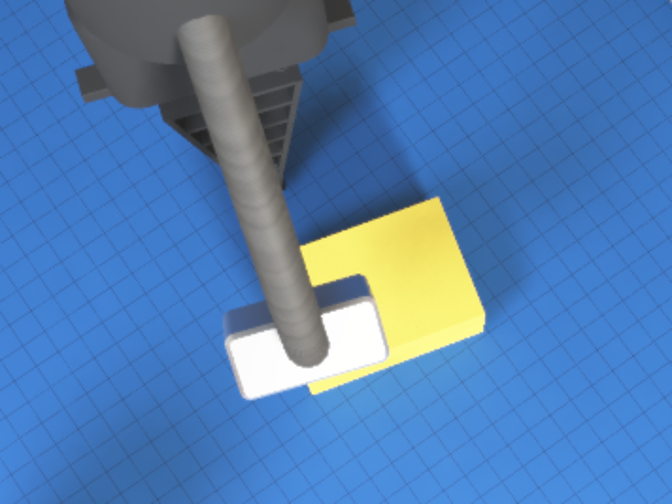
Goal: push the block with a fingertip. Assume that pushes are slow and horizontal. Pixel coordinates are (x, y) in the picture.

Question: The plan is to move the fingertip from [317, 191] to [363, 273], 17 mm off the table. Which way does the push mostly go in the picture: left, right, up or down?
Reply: down

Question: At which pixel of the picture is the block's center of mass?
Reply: [374, 296]

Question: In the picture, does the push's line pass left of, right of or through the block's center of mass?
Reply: Through it

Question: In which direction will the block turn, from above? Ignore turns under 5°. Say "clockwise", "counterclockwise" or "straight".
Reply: straight
